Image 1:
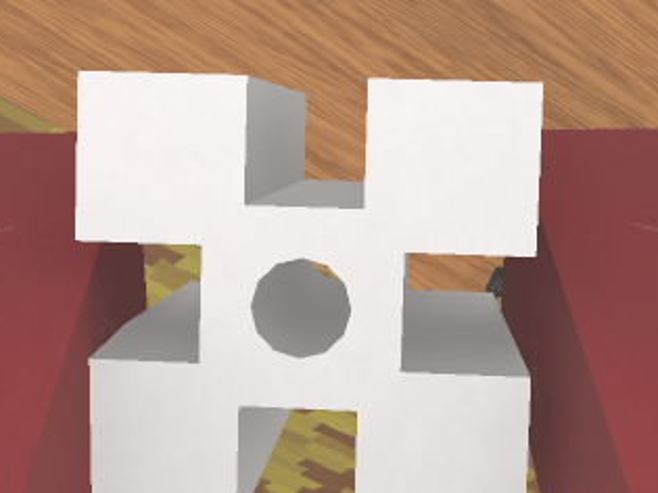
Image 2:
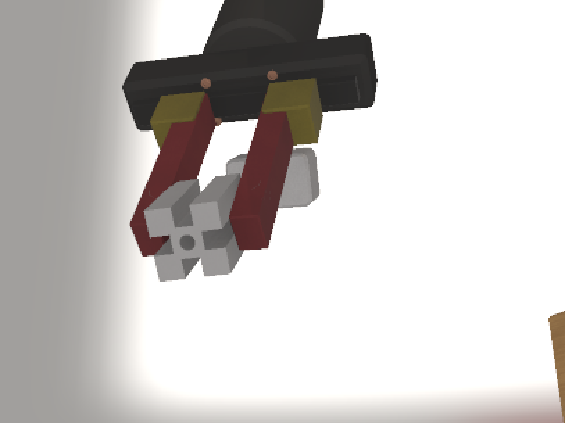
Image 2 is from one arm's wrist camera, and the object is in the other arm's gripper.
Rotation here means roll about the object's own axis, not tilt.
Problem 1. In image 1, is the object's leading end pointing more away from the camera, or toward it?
away
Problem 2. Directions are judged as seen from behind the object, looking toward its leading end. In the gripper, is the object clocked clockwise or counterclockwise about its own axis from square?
clockwise
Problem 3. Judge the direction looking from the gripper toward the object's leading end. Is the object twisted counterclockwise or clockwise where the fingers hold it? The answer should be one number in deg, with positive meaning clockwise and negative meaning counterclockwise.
2
